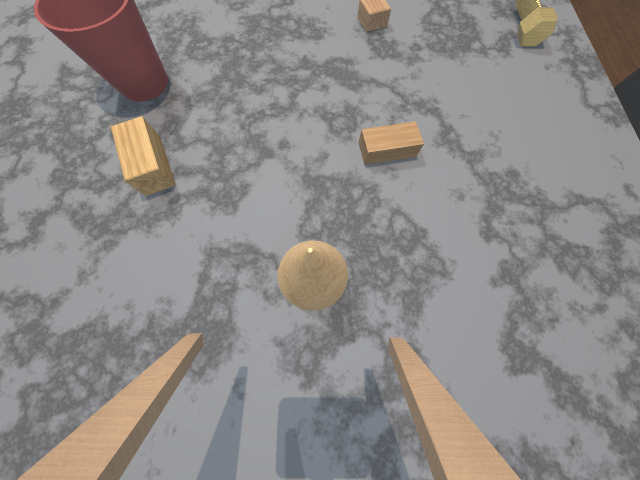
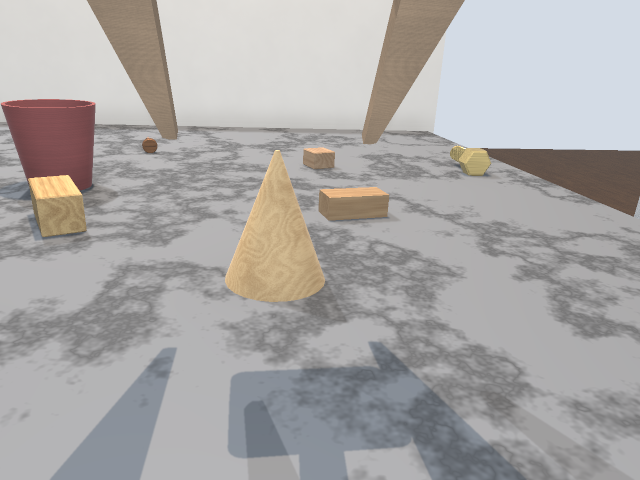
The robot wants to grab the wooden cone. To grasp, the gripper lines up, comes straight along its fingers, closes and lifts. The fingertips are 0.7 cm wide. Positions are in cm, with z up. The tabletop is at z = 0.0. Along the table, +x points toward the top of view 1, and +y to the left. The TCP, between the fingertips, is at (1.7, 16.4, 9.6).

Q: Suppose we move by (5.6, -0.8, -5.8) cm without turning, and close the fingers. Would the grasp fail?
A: No

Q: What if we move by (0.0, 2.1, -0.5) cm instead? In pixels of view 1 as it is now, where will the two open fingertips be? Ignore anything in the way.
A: (164, 337) and (343, 341)

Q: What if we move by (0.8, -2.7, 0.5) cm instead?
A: (259, 321) and (449, 325)

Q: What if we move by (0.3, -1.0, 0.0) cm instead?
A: (225, 332) and (410, 335)

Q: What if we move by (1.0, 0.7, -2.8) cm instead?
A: (214, 317) and (362, 320)
